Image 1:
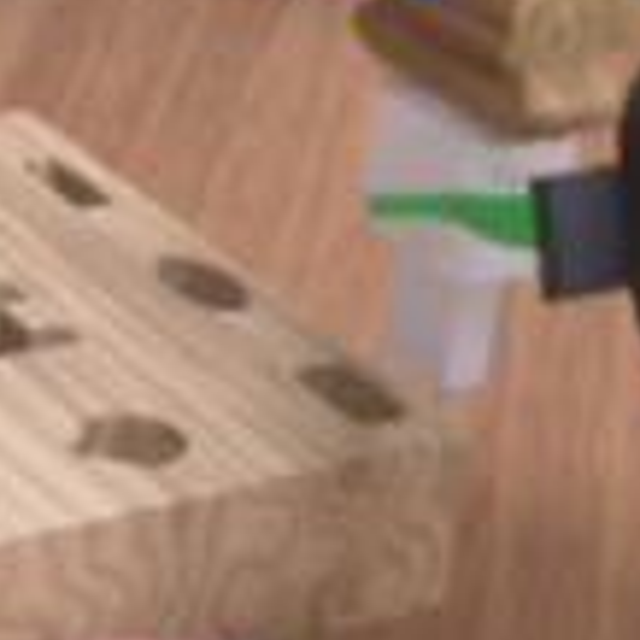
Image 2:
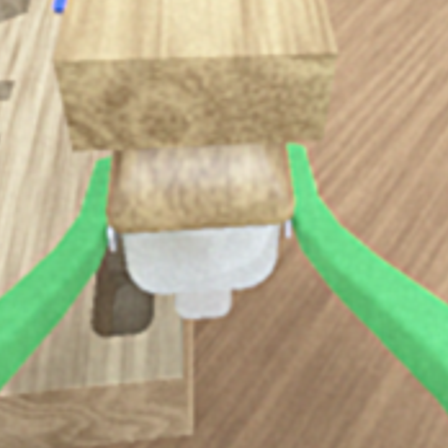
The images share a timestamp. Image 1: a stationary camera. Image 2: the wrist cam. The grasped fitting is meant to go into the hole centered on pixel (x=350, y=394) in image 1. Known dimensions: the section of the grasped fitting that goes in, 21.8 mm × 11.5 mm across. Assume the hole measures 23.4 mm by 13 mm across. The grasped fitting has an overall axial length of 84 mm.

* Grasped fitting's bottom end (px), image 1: [427, 365]
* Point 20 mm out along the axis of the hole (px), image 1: [367, 295]
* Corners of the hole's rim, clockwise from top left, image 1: [284, 371], [340, 360], [417, 416], [360, 428]
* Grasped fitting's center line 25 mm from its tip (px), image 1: [451, 240]
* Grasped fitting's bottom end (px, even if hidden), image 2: [203, 268]
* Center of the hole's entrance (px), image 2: [125, 280]
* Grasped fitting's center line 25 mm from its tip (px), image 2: [201, 202]
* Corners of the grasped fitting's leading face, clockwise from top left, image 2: [178, 226], [226, 223], [230, 315], [176, 319]
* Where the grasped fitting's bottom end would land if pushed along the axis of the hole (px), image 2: [203, 275]
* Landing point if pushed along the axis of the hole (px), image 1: [424, 380]

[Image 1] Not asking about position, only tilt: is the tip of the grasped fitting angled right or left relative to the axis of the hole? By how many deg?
Left, 1 degree

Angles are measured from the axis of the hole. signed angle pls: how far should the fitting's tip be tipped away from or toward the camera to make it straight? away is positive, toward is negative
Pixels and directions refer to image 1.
+2°

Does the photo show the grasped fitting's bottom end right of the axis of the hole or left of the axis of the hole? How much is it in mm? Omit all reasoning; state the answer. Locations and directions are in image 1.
Right, 13.0 mm

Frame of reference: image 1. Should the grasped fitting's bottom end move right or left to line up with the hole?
Left

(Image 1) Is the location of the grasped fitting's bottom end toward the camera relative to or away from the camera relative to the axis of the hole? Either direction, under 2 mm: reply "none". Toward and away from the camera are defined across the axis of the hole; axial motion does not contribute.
Away

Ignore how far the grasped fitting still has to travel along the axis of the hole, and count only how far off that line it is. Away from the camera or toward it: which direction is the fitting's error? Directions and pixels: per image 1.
Away from the camera.

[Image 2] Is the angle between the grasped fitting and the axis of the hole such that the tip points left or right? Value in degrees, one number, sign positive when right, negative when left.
-3

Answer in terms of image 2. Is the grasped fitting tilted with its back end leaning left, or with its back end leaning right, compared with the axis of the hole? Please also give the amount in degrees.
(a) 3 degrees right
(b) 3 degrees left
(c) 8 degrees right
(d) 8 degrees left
a
